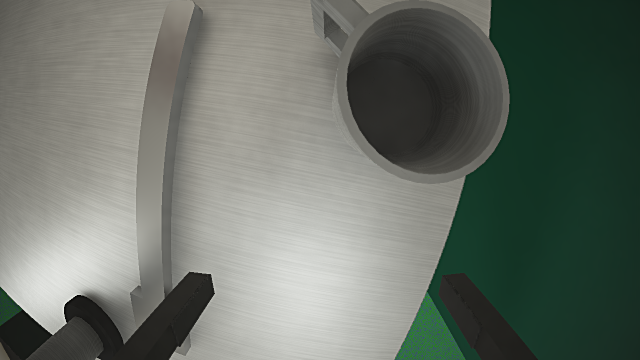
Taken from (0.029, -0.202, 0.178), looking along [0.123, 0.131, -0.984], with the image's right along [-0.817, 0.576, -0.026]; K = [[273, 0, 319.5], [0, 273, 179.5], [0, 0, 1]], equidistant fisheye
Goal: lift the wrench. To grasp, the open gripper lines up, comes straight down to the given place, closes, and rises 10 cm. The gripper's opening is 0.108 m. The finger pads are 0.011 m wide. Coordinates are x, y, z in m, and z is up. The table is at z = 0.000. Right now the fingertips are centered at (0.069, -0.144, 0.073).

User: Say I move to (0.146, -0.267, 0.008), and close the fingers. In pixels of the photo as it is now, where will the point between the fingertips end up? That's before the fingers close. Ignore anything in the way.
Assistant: (146, 155)

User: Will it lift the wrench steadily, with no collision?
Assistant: No.
